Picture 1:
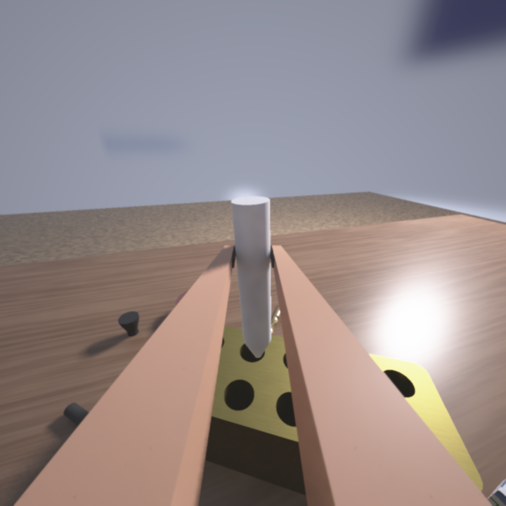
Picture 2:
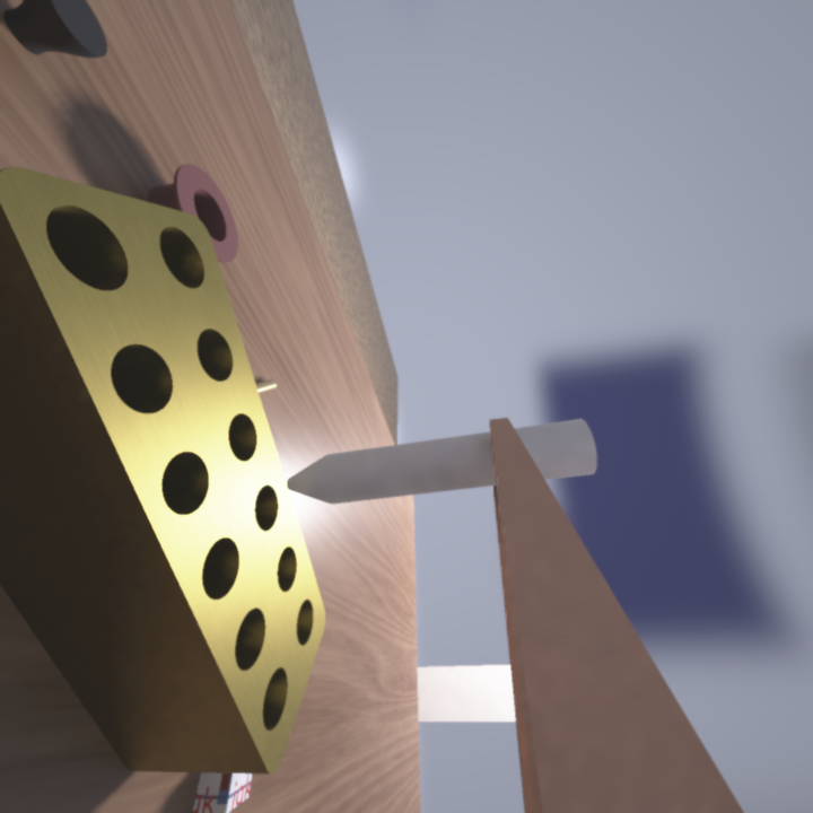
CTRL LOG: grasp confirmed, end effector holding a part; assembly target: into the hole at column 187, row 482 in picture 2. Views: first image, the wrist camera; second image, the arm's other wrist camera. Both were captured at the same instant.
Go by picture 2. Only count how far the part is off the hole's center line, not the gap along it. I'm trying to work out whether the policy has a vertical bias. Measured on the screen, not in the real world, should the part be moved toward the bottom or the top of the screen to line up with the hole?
Top
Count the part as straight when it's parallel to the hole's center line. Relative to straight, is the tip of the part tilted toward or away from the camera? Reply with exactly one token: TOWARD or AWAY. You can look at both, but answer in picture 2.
AWAY
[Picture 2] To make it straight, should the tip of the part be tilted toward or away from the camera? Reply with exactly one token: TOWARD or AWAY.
TOWARD
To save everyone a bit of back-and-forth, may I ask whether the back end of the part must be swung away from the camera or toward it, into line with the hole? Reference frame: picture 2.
Away
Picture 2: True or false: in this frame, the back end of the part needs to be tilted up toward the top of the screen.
False
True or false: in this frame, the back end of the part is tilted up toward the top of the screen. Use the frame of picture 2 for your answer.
True
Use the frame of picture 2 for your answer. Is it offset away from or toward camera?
Away
